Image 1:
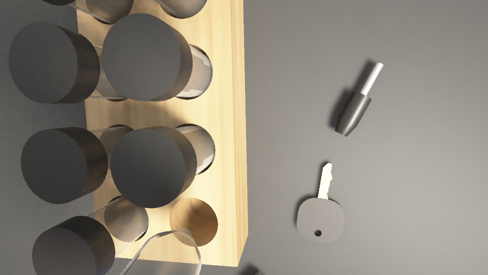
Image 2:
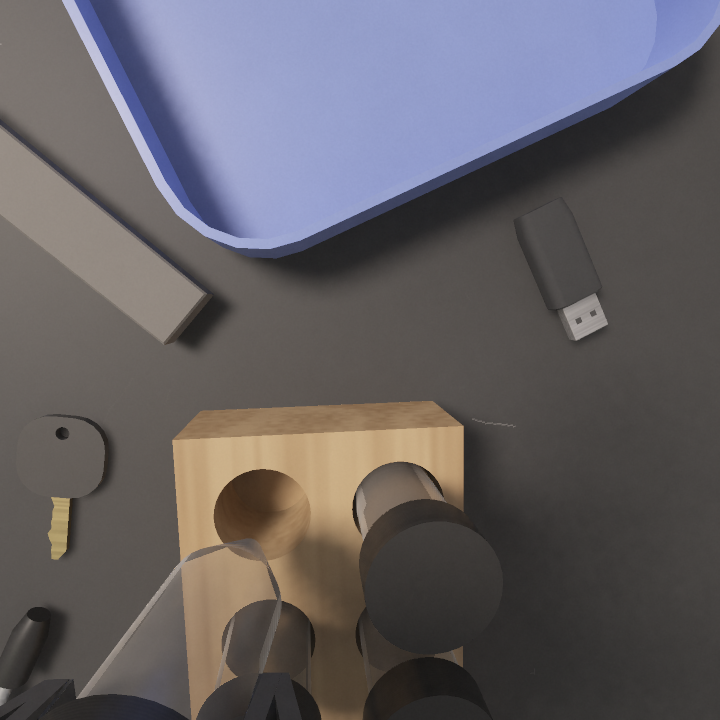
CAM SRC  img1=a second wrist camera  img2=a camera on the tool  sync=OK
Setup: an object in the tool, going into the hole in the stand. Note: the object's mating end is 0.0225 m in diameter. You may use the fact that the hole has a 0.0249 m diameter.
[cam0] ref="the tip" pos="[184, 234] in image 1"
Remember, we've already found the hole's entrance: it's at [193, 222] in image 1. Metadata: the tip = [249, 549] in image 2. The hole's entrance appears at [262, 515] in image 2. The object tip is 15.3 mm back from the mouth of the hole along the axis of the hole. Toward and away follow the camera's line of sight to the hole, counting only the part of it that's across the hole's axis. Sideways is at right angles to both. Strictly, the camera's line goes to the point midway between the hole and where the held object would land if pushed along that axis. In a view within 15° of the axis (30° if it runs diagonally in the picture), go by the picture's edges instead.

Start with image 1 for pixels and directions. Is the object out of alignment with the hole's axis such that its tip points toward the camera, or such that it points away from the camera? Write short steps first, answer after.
If it were straight, the object would be seen about 34° from end-on
It's seen about 30° from end-on
Its back end leans 34 - 30 = 4° toward the camera, so its tip points away from the camera
Answer: Away
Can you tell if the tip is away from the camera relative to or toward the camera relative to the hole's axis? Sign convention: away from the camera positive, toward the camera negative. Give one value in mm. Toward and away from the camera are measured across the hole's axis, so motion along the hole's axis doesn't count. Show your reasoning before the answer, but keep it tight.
Image 1: tip at [184, 234], hole at [193, 222]
Image 2: tip at [249, 549], hole at [262, 515]
Let g be the gap along the axis, d the offset away from image 1's camera, and s the offset to the right in image 1
s ≈ 0.4 mm
In image 1 it looks 6.0 mm out along the axis: 0.52 g + 0.86 d = 6.0
In image 2 it looks 7.9 mm out along the axis: 0.4 g - 0.82 d - 0.4 s = 7.9
Solving: g = 15.4 mm, d = -2.3 mm
Answer: -2.3
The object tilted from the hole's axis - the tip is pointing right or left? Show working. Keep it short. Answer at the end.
Tip at [184, 234]
20 mm back along its center line: [170, 261]
If it were straight, that would be at [163, 260]
The difference has a component of 5.9 px right
At about 2.81 px/mm, that's 5.9 / 2.81 = 2.1 mm
Its back end leans asin(2.1 / 20) = 6° that way, so its tip points left
Answer: Left
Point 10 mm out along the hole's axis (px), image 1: [185, 232]
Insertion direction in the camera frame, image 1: [0.17, -0.12, 0.98]
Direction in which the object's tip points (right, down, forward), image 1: [0.03, -0.12, 0.99]
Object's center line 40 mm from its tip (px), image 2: [184, 678]
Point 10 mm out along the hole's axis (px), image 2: [259, 532]
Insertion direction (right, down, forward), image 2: [-0.10, -0.12, 0.99]
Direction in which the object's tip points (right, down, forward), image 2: [0.03, -0.12, 0.99]
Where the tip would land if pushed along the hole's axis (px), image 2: [256, 521]
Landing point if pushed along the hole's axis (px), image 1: [196, 219]
